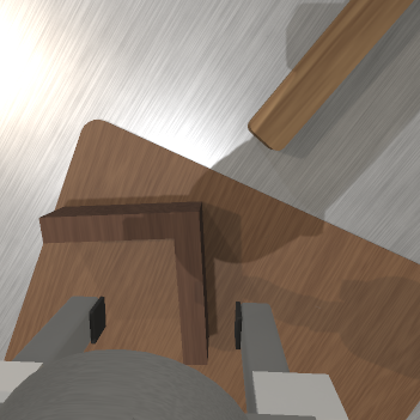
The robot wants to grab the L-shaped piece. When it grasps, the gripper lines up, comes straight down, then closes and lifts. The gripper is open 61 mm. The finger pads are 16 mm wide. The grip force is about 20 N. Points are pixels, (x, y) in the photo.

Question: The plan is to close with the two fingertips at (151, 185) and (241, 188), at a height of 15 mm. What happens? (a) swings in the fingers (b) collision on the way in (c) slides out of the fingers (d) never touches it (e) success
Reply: d
